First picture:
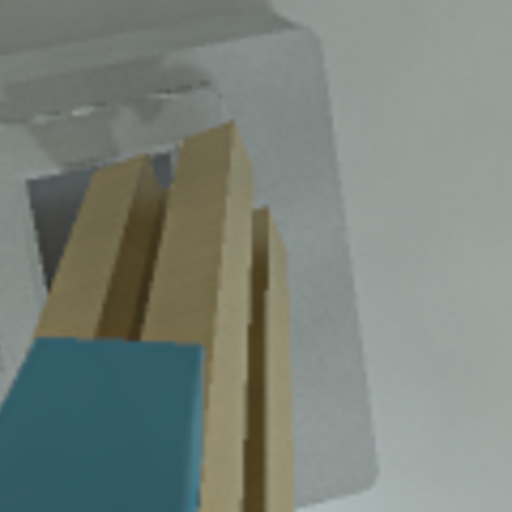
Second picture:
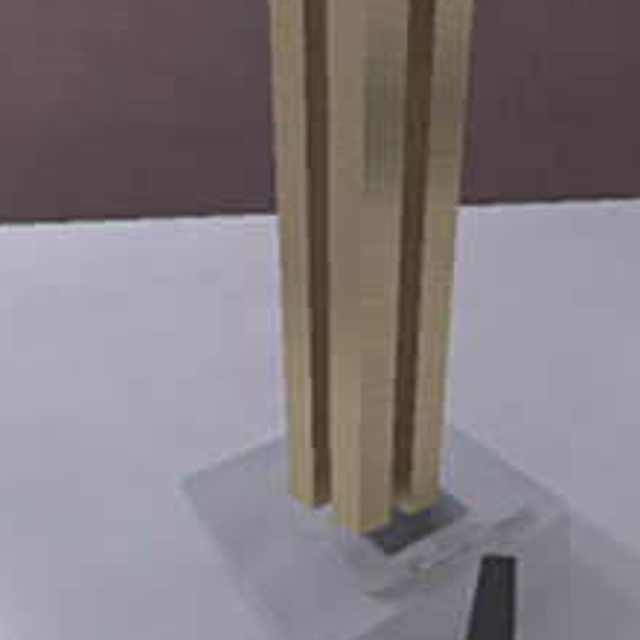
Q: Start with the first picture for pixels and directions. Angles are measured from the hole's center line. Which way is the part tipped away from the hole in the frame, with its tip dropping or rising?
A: rising
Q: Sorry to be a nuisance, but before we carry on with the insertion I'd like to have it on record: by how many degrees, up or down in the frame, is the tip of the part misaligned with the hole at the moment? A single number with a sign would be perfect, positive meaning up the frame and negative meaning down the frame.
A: +4°
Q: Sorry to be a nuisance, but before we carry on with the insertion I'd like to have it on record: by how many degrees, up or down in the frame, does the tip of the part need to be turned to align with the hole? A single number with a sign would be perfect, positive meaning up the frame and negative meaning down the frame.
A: -4°
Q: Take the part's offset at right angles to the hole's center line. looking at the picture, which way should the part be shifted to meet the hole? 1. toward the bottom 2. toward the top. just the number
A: 1
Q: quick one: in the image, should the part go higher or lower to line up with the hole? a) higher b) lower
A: b
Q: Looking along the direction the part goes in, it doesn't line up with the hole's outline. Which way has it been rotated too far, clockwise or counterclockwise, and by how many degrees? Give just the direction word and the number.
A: counterclockwise 13
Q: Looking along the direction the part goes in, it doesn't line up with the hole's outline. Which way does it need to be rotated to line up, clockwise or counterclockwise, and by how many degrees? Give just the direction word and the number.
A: clockwise 13
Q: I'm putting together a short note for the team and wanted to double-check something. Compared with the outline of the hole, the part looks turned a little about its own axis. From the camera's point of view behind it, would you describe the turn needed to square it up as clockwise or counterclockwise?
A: Clockwise
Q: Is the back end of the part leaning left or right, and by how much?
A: Left, 15°
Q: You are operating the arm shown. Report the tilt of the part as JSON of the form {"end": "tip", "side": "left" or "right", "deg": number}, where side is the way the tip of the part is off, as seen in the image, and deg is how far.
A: {"end": "tip", "side": "right", "deg": 15}
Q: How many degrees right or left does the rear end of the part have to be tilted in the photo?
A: 15° right.
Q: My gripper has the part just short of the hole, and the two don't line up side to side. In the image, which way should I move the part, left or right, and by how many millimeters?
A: Left, 9.4 mm
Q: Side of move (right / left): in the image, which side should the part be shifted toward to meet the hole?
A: Left
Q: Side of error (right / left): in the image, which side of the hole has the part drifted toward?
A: Right
